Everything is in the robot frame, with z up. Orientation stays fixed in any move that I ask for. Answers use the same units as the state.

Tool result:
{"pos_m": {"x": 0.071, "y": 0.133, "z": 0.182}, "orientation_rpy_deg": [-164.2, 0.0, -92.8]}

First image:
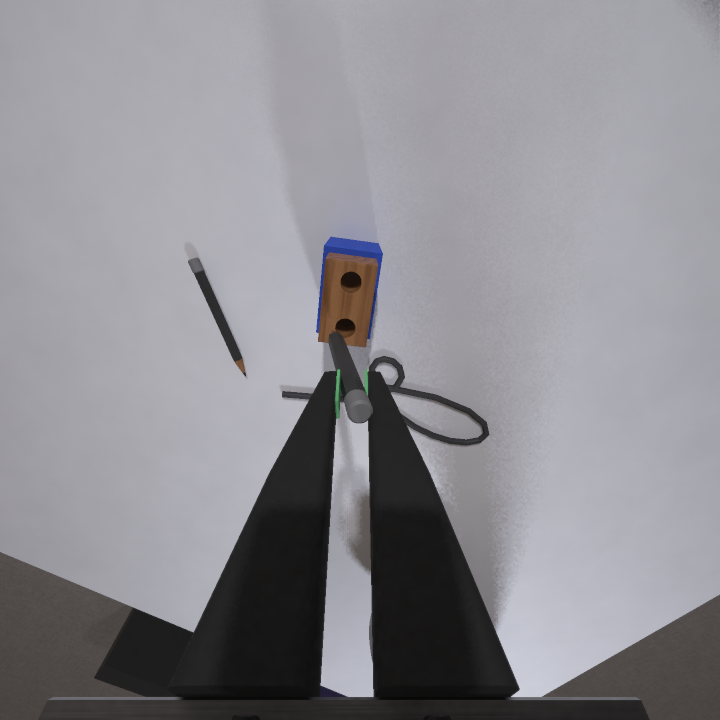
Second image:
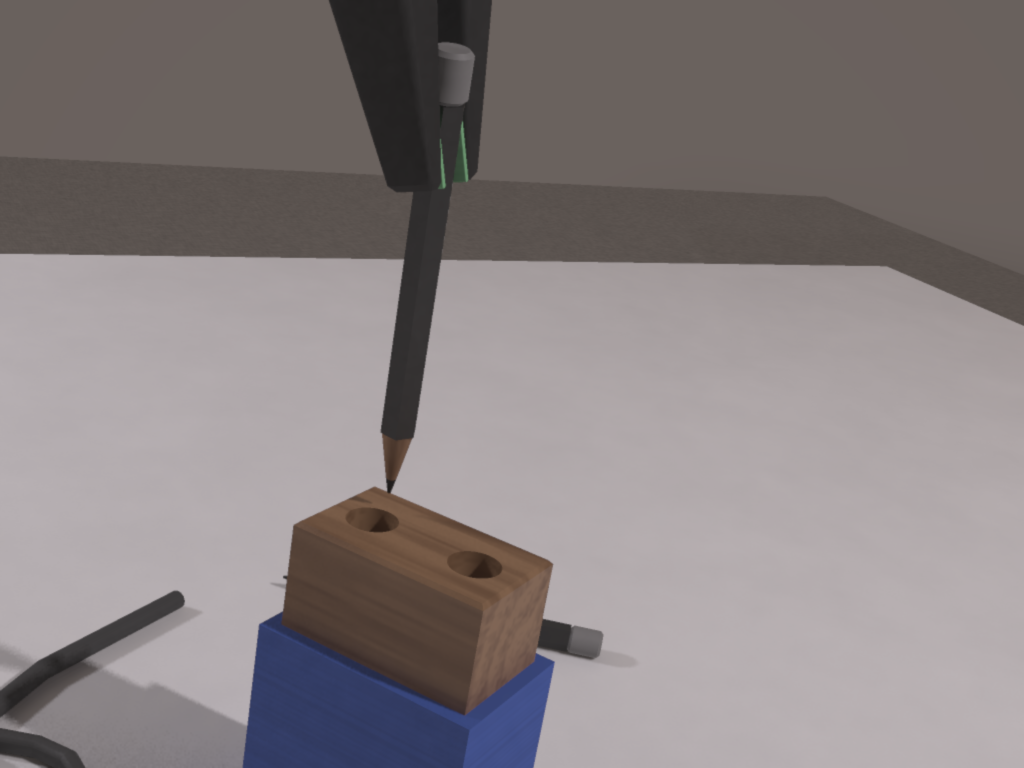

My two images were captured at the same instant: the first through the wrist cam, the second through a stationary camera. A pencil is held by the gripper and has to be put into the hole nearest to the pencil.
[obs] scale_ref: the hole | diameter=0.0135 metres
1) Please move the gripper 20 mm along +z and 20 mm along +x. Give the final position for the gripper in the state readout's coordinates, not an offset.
{"x": 0.091, "y": 0.133, "z": 0.202}
